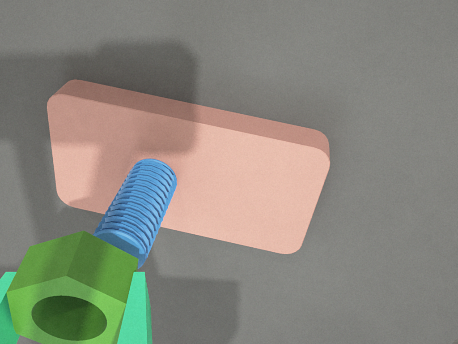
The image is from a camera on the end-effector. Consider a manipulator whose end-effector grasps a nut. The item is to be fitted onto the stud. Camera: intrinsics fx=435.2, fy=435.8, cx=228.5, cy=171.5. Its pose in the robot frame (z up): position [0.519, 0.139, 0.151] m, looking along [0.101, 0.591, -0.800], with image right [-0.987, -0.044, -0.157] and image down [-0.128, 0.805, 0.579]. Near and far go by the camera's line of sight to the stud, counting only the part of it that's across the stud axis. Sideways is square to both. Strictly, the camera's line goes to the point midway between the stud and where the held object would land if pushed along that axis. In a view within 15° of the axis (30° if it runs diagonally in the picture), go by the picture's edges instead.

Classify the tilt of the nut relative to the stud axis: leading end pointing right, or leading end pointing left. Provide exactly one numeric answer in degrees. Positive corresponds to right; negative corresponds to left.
-8

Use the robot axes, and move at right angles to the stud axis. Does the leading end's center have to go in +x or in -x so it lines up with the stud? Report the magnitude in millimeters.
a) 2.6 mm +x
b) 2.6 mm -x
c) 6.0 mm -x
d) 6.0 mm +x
c

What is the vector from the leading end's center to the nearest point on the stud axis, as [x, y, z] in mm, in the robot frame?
[-6.0, 1.2, 0.0]

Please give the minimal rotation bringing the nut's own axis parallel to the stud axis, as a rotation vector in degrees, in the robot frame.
[0, 9, 0]

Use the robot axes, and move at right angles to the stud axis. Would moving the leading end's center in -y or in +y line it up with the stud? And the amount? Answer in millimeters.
+y, 1.2 mm

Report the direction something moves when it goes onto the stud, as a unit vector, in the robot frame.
[0.00, 0.00, -1.00]

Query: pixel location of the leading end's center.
(85, 272)

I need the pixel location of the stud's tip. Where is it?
(116, 252)

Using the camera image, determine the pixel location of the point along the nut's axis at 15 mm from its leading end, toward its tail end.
(71, 313)

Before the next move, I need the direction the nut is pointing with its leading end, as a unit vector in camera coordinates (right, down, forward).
[0.00, -0.59, 0.81]

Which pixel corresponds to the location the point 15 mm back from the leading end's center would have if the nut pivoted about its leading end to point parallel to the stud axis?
(63, 312)

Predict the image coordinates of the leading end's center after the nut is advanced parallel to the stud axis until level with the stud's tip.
(99, 247)
